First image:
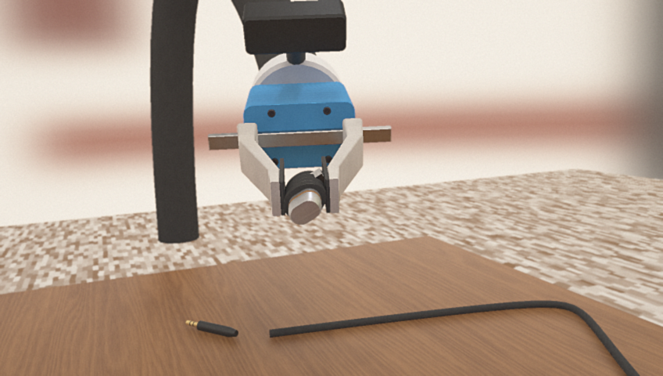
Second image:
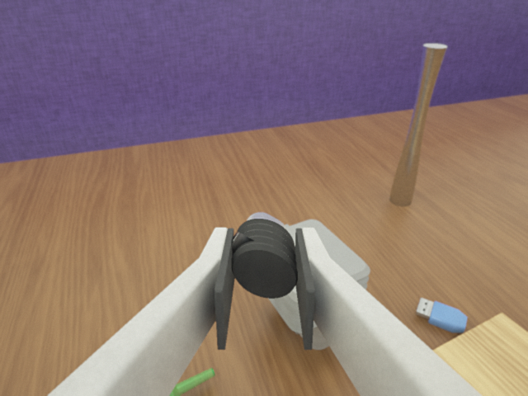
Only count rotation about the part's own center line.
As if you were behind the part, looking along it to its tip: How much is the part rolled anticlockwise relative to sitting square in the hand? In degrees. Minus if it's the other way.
-31
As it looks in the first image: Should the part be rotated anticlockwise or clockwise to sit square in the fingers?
Clockwise
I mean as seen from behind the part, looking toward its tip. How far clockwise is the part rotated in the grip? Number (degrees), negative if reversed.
+31
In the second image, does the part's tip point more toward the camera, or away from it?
Away
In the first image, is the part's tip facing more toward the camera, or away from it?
Toward
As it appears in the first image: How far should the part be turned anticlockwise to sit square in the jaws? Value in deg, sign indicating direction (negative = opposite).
-31
